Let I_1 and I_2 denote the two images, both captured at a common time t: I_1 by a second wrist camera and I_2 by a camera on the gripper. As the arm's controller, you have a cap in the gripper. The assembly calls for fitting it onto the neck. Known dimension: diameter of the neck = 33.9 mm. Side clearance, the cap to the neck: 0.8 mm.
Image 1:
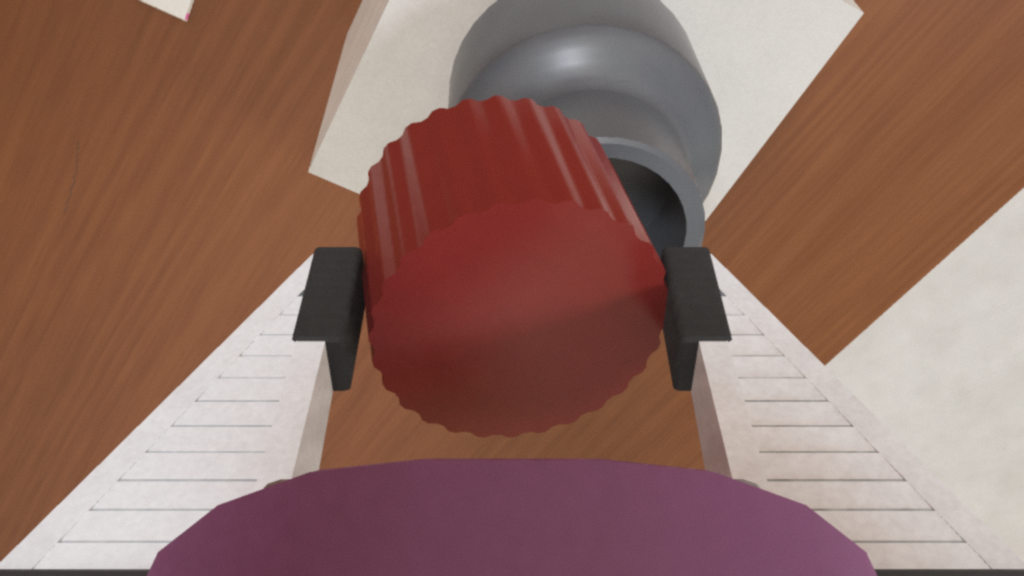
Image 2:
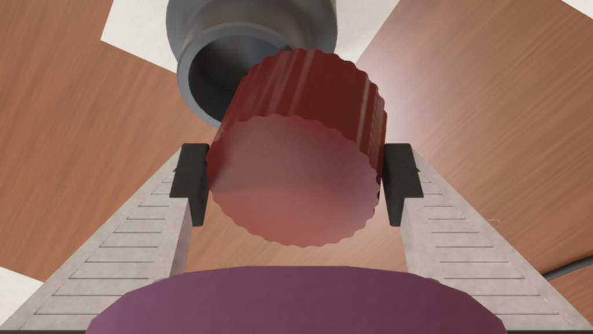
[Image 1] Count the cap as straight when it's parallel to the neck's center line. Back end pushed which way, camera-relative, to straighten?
Toward the camera.

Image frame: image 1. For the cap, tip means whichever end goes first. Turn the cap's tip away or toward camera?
away

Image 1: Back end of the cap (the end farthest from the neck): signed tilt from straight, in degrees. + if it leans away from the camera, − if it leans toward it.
2°

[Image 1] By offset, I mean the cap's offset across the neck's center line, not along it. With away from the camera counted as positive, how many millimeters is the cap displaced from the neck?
-8.3 mm

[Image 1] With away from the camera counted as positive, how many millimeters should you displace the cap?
8.3 mm

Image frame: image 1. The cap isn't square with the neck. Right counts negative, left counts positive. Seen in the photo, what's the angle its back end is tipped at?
-9°

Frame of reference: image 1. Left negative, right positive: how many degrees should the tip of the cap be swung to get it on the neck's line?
9°

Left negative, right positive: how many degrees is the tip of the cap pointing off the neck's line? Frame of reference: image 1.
-9°

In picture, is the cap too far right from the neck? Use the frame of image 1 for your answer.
No
